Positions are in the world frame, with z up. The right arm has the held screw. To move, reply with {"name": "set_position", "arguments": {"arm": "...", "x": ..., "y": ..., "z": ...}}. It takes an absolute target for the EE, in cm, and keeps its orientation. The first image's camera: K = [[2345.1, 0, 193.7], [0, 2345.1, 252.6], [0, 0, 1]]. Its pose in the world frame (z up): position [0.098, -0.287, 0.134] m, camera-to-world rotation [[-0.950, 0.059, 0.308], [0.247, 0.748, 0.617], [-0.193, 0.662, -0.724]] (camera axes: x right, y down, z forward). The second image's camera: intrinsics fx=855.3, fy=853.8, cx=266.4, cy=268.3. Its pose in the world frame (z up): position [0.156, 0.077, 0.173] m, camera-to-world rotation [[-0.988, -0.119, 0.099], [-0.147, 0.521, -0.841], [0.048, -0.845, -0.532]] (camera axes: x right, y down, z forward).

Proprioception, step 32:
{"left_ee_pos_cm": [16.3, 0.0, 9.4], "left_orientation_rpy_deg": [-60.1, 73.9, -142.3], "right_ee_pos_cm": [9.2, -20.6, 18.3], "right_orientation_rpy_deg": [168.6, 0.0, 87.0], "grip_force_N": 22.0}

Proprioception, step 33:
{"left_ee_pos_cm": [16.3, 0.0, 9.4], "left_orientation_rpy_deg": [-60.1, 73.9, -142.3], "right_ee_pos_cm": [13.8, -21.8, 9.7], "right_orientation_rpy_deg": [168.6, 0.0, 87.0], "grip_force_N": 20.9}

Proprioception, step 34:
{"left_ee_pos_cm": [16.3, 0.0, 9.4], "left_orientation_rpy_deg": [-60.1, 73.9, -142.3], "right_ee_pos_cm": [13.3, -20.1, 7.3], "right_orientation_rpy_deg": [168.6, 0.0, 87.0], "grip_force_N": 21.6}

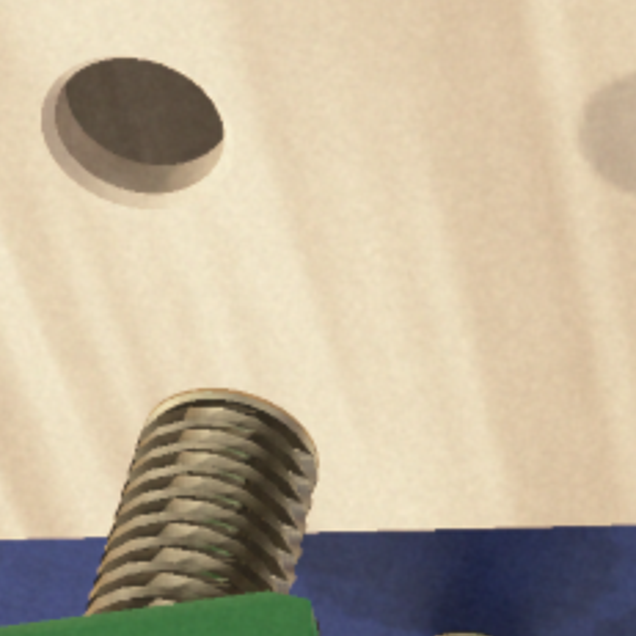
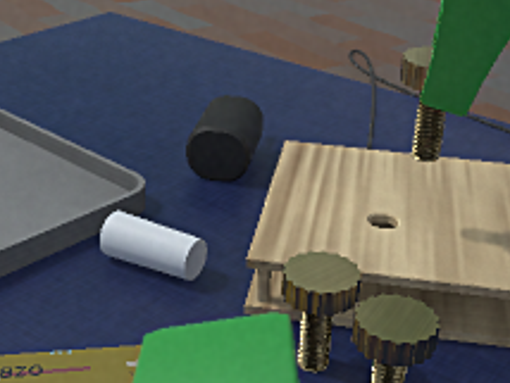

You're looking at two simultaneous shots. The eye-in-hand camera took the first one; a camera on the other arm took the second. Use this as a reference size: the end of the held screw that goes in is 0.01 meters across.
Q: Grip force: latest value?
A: 21.6 N
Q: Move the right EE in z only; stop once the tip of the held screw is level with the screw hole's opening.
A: {"name": "set_position", "arguments": {"arm": "right", "x": 13.3, "y": -20.1, "z": 4.6}}
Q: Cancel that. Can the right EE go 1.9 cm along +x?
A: {"name": "set_position", "arguments": {"arm": "right", "x": 15.2, "y": -20.1, "z": 7.3}}
